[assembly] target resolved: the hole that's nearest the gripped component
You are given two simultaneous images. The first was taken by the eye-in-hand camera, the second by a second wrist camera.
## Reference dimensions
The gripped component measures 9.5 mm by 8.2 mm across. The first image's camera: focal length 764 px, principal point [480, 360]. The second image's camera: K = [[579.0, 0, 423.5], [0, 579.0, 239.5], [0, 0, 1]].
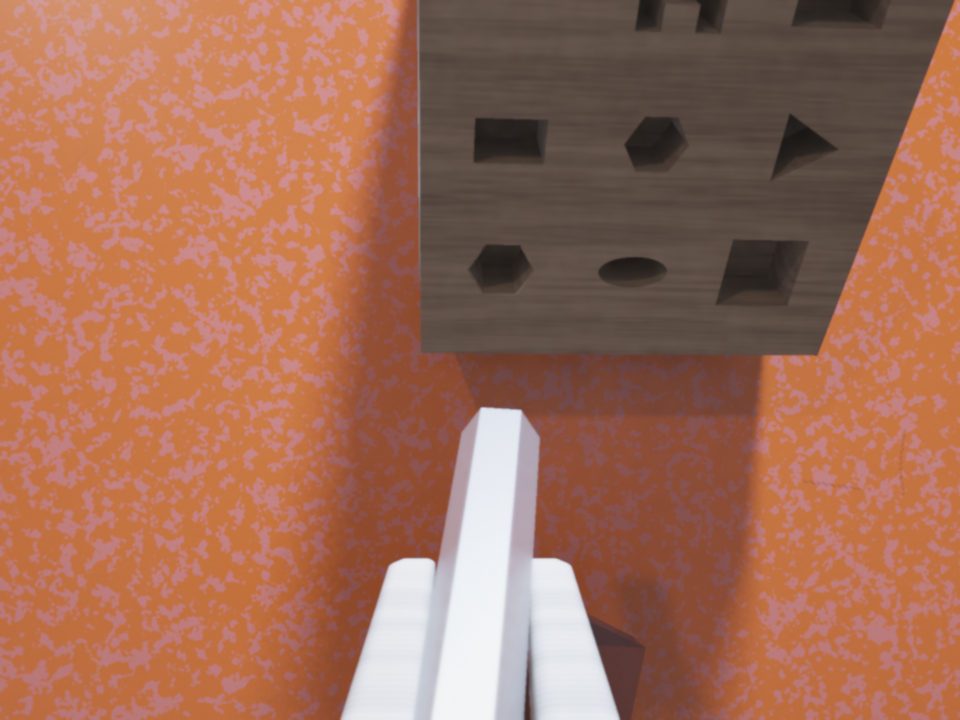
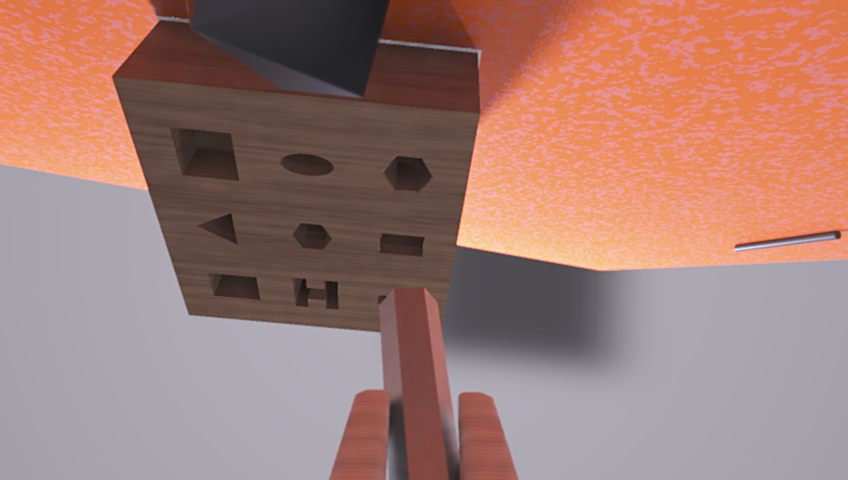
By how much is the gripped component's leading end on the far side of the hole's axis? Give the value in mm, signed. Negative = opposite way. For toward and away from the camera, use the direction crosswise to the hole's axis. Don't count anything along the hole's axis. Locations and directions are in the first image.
+2

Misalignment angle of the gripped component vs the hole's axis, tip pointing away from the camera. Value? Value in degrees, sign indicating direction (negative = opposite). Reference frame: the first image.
+1

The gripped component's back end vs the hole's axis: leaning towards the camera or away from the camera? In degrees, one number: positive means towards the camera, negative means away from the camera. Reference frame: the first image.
+1

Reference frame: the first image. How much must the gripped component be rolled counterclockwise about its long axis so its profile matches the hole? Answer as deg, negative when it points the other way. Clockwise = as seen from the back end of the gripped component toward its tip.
-2

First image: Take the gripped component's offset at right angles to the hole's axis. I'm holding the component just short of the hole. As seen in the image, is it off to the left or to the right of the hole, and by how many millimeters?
To the left, 3 mm
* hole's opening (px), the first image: [501, 270]
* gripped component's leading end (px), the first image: [500, 435]
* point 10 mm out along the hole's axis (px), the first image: [506, 305]
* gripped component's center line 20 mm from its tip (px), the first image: [484, 569]
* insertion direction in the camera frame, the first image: [-0.04, -0.61, 0.79]
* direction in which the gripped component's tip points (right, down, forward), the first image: [0.10, -0.59, 0.80]
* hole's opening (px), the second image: [407, 174]
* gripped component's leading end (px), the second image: [408, 304]
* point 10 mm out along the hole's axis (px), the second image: [404, 206]
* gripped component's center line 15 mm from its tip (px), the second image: [416, 386]
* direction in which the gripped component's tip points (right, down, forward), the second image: [-0.10, -0.71, 0.70]
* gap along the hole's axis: 36 mm
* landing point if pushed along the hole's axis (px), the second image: [419, 168]
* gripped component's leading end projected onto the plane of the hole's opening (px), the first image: [485, 280]
